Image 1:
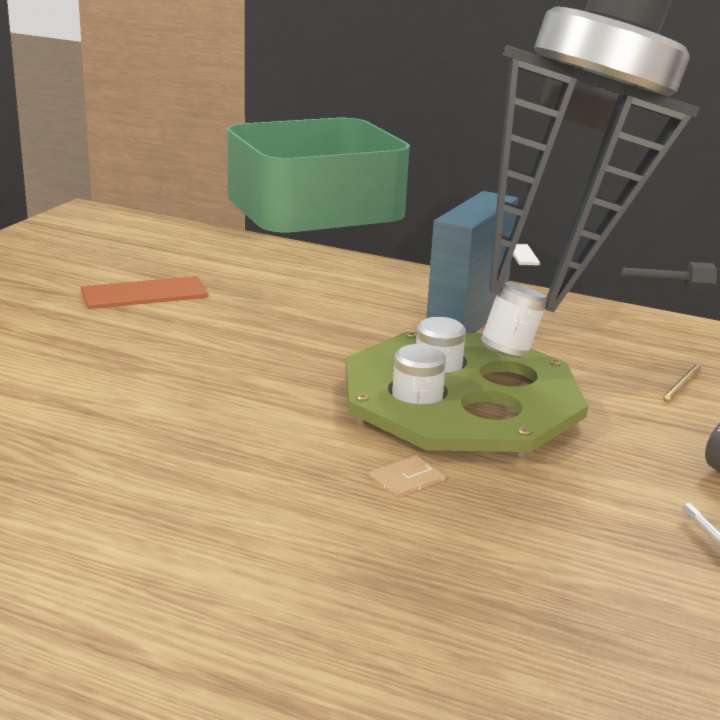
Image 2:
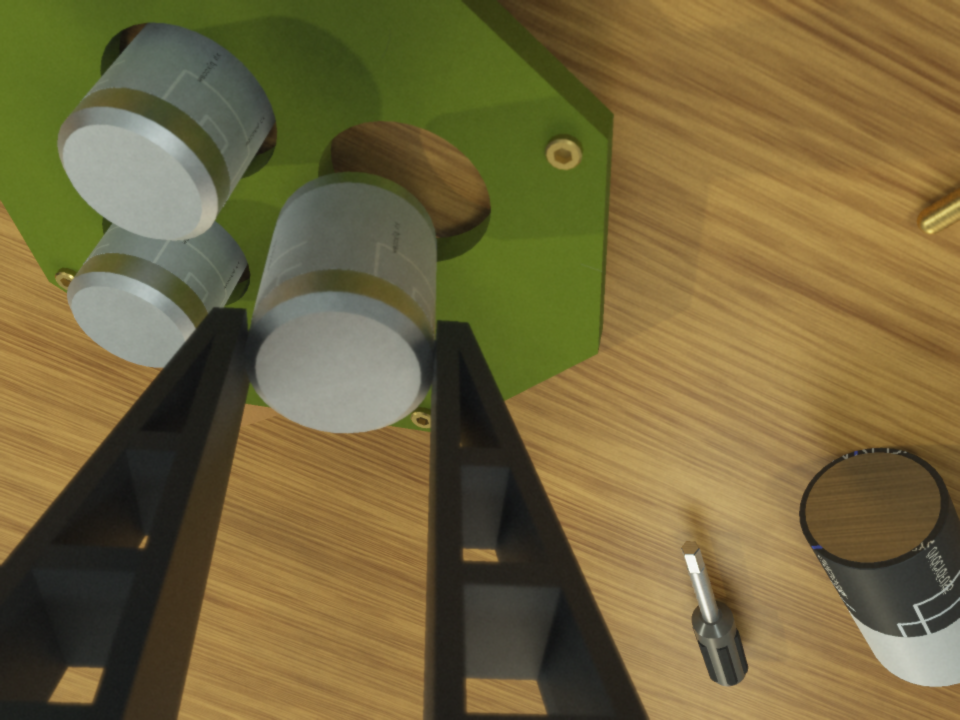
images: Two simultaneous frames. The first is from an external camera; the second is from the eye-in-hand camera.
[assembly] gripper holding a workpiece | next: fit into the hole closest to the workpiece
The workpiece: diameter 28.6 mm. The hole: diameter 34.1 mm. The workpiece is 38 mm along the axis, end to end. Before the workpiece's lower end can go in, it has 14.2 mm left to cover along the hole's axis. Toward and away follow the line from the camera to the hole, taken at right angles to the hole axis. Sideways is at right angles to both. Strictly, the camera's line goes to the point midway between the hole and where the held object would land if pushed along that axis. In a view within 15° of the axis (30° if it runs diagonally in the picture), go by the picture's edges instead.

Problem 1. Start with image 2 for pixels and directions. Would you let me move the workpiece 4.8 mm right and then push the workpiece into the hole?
No. Tilt the workpiece's back end 10° left and 14° away from the camera, pivoting on its leading end. Then make that move, and slide it straight in.
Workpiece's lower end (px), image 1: [503, 349]
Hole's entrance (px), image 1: [508, 373]
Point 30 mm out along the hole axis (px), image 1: [514, 326]
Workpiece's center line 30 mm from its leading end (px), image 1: [520, 301]
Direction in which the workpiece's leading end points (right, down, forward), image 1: [-0.30, 0.92, 0.27]
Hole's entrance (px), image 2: [403, 196]
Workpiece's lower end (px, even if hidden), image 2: [357, 236]
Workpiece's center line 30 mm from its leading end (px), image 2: [343, 343]
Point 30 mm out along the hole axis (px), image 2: [354, 309]
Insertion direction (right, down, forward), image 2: [0.23, -0.75, 0.62]
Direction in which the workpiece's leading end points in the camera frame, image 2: [-0.03, -0.66, 0.75]
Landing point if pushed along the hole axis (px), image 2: [380, 186]
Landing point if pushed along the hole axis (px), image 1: [500, 371]
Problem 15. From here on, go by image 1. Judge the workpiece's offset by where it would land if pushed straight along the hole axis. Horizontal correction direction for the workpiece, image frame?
right
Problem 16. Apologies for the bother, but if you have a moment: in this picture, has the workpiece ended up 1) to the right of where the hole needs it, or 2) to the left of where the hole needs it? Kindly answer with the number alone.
2
